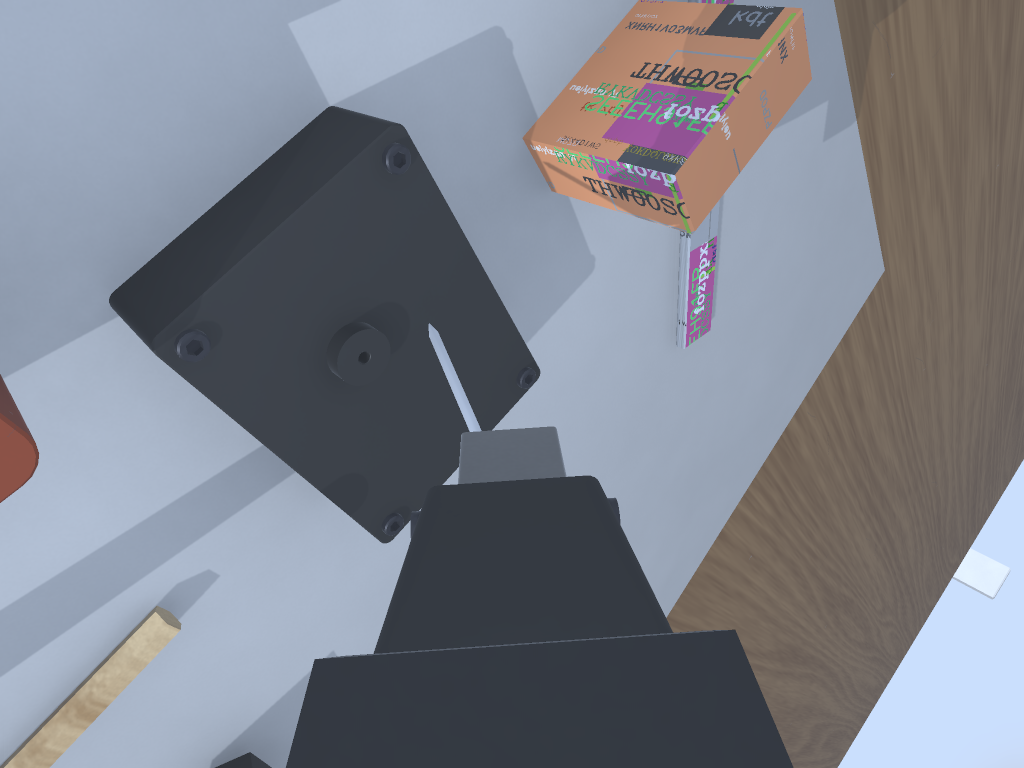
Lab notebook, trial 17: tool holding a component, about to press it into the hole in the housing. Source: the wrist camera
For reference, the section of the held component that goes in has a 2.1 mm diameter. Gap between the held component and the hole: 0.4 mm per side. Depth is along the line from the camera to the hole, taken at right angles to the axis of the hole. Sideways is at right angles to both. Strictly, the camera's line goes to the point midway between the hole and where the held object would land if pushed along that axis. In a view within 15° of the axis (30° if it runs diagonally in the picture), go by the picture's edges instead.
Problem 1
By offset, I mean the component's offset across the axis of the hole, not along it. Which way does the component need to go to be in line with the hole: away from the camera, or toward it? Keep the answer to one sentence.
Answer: It needs to go toward the camera.
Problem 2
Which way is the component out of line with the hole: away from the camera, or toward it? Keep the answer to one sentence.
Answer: It is out of line away from the camera.
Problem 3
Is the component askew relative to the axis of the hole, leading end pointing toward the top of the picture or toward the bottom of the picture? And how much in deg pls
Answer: Up, 27°
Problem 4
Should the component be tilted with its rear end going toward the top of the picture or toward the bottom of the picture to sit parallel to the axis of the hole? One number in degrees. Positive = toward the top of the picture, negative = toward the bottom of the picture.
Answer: +27
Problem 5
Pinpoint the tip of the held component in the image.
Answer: (429, 324)
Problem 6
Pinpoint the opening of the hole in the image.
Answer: (364, 357)
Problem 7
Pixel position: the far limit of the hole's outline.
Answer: (369, 360)
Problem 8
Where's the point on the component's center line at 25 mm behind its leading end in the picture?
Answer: (468, 413)
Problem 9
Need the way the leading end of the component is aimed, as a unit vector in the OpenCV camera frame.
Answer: [-0.37, -0.73, 0.57]
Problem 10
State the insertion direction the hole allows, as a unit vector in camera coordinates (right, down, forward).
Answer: [-0.66, -0.39, 0.64]
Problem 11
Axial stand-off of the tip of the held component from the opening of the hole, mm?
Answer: 8 mm
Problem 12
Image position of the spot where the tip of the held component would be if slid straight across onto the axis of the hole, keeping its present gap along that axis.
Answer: (385, 372)
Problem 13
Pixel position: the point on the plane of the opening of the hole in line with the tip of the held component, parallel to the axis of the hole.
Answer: (407, 311)
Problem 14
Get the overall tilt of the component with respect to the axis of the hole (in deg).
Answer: 27°
